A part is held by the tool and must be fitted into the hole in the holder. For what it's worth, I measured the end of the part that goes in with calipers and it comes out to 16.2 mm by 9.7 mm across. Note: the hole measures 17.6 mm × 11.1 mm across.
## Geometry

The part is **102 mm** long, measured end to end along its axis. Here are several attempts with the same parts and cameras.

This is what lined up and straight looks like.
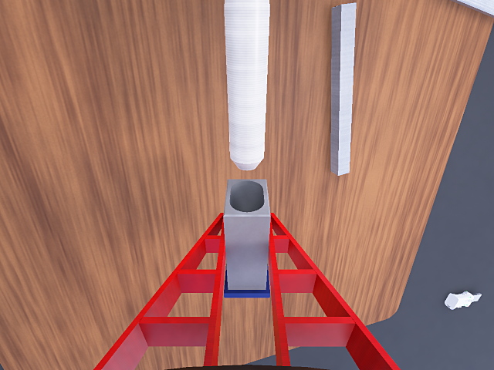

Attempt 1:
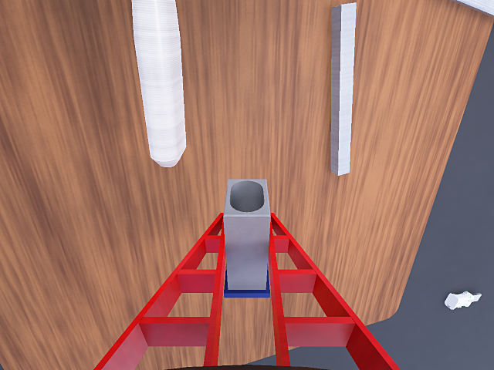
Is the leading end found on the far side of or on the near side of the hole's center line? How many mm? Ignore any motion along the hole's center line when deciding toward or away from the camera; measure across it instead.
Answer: Far side, 16.4 mm

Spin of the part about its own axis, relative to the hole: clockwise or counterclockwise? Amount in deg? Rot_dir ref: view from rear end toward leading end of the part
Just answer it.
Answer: Clockwise, 6 degrees

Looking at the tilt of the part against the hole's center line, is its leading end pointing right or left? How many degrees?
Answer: Left, 4 degrees
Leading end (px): [170, 160]

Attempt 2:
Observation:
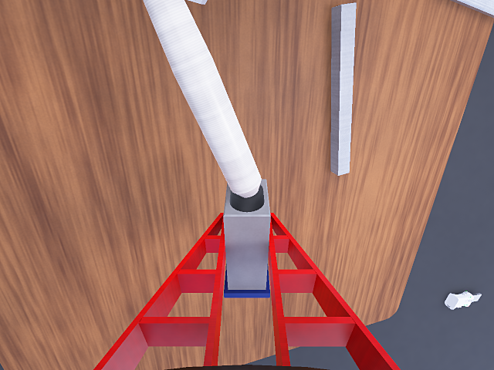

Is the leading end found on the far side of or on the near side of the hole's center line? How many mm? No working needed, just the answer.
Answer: Near side, 1.8 mm

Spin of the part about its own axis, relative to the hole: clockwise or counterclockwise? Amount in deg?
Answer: Counterclockwise, 12 degrees

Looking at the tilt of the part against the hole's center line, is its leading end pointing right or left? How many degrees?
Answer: Right, 21 degrees

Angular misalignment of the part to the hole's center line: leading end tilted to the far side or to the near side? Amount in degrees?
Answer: 0 degrees
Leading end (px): [248, 188]

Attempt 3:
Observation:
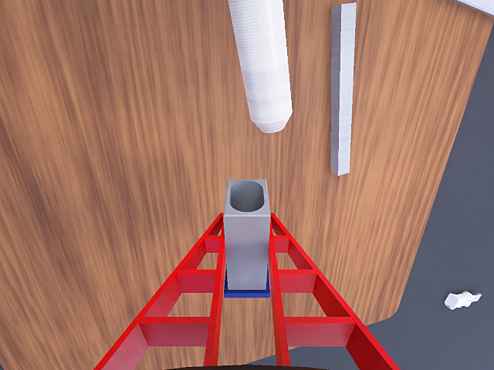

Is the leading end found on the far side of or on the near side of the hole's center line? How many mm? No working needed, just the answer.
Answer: Near side, 6.8 mm

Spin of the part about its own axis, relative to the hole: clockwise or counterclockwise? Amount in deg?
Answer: 0 degrees

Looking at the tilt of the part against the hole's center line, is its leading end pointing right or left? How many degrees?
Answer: Right, 10 degrees

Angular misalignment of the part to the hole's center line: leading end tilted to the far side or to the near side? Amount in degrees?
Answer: Far side, 4 degrees
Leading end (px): [272, 123]

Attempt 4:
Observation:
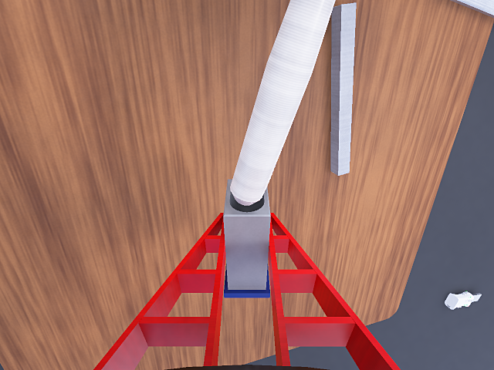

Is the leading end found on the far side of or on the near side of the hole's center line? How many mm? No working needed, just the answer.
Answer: Near side, 4.7 mm

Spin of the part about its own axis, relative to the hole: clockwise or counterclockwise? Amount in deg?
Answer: Clockwise, 18 degrees

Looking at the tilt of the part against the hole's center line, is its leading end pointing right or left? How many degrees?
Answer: Left, 15 degrees

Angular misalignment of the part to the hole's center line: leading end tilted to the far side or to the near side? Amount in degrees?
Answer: Far side, 2 degrees
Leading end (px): [246, 195]

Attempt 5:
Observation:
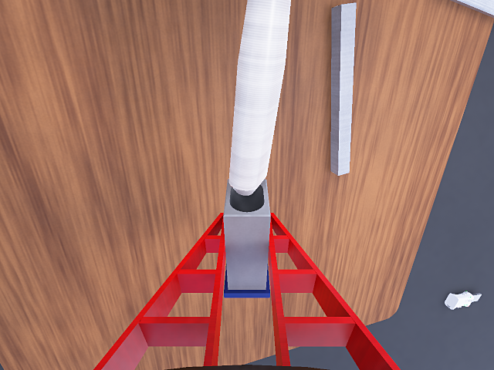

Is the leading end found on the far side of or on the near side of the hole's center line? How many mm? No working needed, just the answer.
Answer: Far side, 2.0 mm

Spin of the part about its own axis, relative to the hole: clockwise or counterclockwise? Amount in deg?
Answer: Clockwise, 24 degrees

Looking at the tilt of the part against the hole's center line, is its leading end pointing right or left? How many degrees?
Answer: Left, 6 degrees

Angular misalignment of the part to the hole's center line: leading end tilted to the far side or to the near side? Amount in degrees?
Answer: 0 degrees
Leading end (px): [247, 187]

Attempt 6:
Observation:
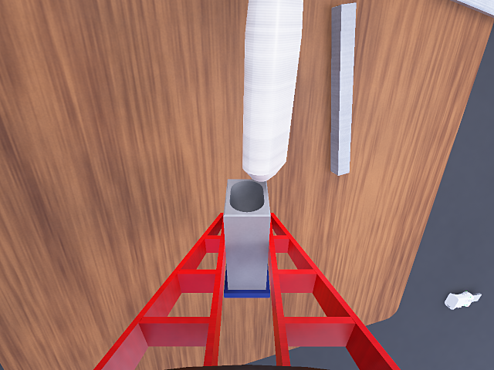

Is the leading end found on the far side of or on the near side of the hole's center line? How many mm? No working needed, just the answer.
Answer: Far side, 0.7 mm

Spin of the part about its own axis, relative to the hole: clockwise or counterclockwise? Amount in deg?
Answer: Clockwise, 38 degrees

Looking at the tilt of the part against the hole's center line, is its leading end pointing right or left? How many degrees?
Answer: Left, 2 degrees

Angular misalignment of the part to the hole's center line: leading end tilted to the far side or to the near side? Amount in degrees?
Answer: 0 degrees
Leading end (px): [264, 174]
